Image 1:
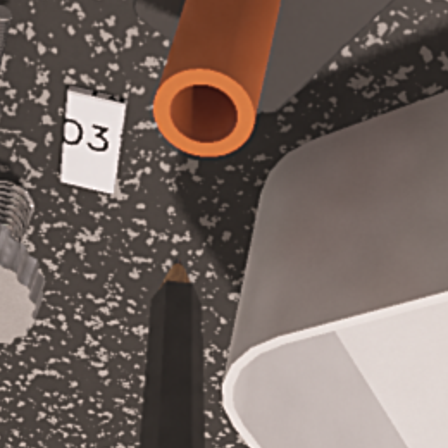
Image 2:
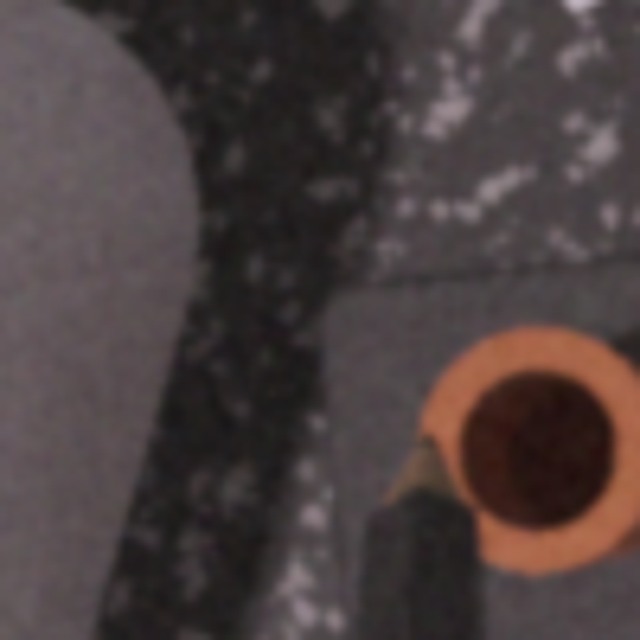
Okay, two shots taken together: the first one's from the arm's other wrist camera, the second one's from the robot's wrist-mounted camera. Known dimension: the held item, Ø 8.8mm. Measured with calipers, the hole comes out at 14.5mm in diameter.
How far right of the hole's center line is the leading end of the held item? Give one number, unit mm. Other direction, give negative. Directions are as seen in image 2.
-2.8
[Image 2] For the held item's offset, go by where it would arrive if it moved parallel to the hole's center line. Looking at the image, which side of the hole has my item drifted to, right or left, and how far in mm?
Left, 2.8 mm
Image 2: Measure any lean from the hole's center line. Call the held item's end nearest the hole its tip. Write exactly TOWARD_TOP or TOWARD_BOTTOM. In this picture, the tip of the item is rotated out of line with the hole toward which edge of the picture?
TOWARD_TOP
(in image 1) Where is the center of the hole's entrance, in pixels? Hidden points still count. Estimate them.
[203, 114]
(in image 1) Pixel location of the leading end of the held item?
[177, 260]
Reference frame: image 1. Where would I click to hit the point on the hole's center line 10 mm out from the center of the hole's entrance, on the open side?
[195, 144]
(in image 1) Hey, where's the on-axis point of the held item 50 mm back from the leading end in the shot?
[174, 384]
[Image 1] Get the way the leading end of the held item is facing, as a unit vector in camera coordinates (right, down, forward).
[0.03, -0.51, 0.86]
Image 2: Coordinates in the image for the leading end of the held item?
[429, 438]
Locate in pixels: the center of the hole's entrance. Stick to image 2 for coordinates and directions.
[537, 450]
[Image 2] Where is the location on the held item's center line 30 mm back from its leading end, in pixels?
[423, 608]
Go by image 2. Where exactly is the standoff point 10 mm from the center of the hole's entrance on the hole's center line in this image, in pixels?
[523, 448]
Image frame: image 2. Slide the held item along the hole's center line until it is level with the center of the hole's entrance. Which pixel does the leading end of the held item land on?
[506, 450]
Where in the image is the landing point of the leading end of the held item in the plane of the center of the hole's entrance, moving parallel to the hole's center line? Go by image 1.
[213, 122]
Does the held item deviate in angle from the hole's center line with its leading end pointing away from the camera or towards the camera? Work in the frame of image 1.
away
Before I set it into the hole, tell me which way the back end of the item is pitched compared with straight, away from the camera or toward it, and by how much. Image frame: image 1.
Toward the camera by 24°
